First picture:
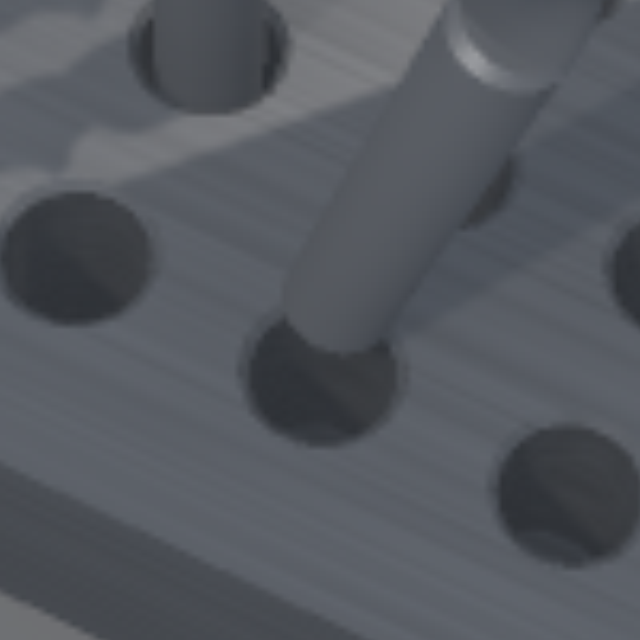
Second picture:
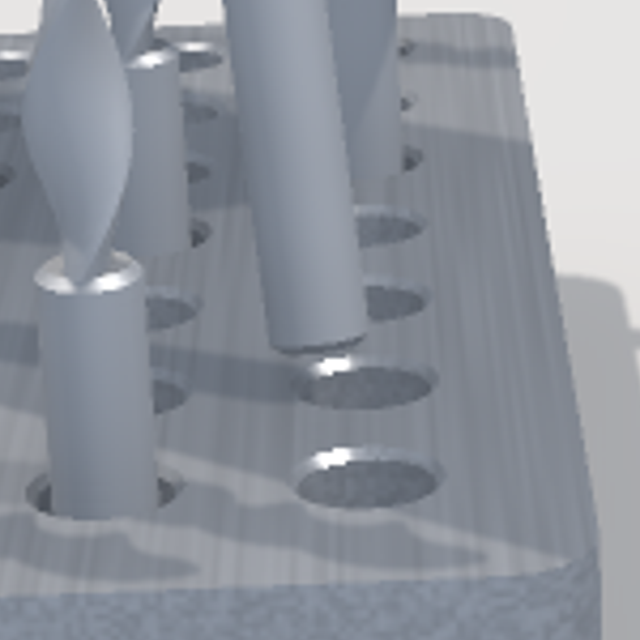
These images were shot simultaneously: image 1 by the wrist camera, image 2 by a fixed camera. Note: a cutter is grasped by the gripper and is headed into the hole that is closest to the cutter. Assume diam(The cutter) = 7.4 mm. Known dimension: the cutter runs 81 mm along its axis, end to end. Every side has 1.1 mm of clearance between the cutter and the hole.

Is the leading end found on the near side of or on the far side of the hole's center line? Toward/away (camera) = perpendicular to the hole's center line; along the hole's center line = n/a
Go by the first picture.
Far side

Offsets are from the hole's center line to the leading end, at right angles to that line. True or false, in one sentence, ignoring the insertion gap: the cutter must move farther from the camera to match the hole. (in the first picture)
False, it must not move farther from the camera.

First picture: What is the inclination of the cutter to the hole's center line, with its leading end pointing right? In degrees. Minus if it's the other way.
-12.5

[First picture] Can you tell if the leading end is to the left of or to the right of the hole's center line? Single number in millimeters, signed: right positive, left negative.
0
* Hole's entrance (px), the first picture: [323, 370]
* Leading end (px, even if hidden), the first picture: [335, 305]
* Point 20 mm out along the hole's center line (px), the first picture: [337, 227]
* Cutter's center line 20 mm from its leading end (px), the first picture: [425, 164]
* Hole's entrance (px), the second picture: [364, 382]
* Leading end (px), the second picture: [320, 347]
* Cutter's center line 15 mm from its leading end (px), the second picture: [293, 142]
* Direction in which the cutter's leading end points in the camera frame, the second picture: [0.14, 0.99, 0.10]
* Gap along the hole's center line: 3 mm
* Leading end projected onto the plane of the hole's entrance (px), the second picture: [322, 388]
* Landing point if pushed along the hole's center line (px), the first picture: [333, 326]

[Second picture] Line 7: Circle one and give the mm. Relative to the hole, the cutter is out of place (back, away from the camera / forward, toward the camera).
Forward, toward the camera, 1 mm

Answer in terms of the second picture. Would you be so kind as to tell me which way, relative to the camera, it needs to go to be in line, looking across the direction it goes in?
Away from the camera

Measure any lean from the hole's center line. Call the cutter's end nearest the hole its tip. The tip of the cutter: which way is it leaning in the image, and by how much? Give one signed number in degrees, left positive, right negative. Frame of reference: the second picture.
-4.7°

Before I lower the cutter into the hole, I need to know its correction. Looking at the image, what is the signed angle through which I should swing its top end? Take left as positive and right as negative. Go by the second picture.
-4.7°
